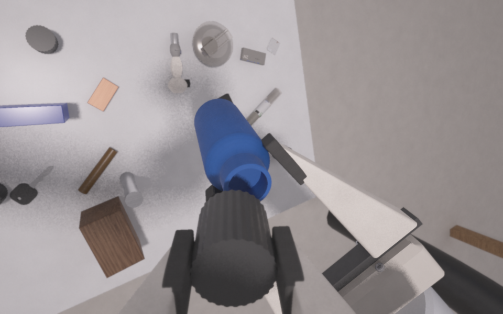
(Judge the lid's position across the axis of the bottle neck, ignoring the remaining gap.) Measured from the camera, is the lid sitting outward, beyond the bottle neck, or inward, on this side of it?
Outward

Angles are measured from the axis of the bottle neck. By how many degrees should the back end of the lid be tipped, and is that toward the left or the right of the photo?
9°, toward the right.

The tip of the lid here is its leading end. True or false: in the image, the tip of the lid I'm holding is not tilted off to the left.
True

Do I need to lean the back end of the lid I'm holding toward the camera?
No.

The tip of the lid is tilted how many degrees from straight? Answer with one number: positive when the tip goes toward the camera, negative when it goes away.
-6°

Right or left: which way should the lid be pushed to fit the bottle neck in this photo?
It should be pushed to the right.

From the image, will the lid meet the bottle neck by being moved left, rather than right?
No
